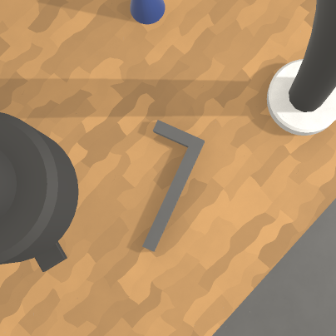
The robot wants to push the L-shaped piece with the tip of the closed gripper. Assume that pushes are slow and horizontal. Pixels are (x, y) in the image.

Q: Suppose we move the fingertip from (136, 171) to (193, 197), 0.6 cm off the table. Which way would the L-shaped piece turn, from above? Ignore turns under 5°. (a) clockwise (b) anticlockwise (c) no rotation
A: b
